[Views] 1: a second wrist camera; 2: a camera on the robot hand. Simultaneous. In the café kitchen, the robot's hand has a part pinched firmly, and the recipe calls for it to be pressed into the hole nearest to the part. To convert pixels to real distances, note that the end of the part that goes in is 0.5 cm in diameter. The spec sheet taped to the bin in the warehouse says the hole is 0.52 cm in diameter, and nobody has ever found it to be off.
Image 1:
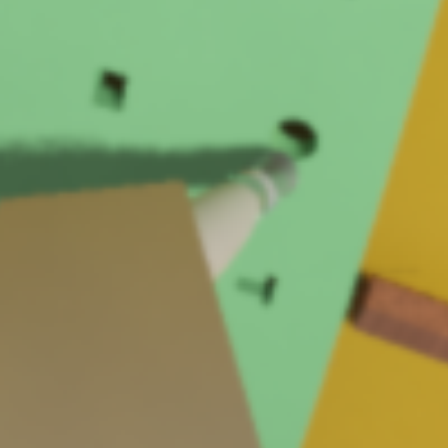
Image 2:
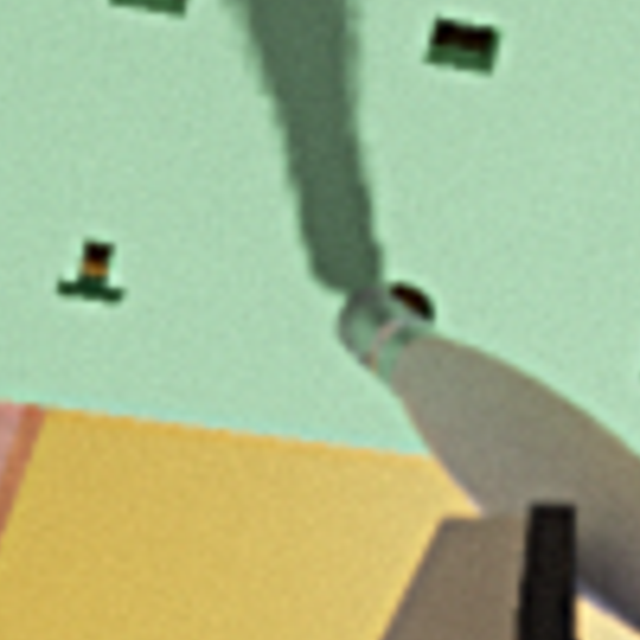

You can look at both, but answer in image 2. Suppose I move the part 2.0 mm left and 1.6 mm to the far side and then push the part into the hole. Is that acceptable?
Not yet. That move goes the wrong way. Swing the part's rear end 16° left and 9° to the far side, pivoting on its tip. Shift the part 2.0 mm right and 1.6 mm to the far side. Then push it straight in.
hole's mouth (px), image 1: (294, 139)
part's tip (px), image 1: (277, 172)
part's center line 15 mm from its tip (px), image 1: (226, 215)
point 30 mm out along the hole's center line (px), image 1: (245, 312)
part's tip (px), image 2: (369, 322)
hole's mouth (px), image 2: (397, 316)
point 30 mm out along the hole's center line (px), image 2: (430, 557)
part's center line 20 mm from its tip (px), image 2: (472, 410)
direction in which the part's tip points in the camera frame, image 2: [-0.44, -0.14, 0.89]
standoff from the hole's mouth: 3.2 mm
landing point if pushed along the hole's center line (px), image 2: (366, 300)
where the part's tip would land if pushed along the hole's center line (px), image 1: (282, 155)
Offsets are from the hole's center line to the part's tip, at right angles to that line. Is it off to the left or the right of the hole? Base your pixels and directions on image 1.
left
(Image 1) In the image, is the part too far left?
Yes
